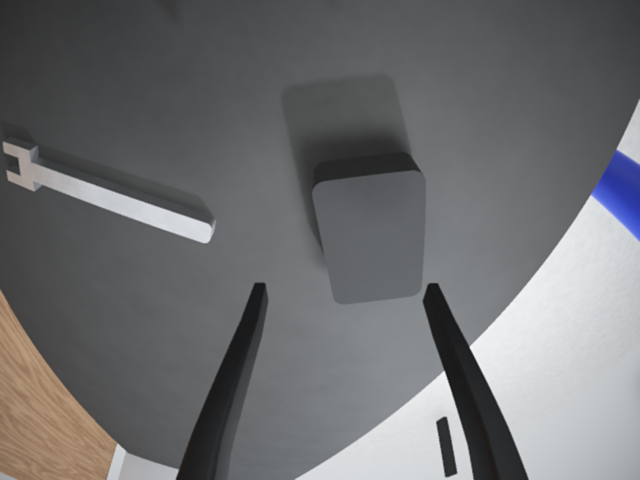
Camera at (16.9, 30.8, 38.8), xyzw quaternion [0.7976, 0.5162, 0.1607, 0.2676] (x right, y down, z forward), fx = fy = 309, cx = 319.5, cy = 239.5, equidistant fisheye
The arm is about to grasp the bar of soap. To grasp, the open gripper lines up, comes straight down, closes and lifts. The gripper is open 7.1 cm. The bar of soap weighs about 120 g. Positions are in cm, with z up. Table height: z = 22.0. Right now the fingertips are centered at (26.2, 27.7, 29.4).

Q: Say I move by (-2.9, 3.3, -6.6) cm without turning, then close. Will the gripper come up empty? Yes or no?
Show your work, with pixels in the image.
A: Open fingertips: (312, 152) and (438, 157)
Their height above the table: 0.8 cm
Way in: clear.
The fingers overlap it by 1.9 cm from their tips.
They only catch its edge, so the first finger pushes it aside.
Answer: Yes

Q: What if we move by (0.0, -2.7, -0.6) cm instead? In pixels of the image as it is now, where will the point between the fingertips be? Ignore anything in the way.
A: (293, 301)

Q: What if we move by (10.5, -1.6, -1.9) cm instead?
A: (376, 370)
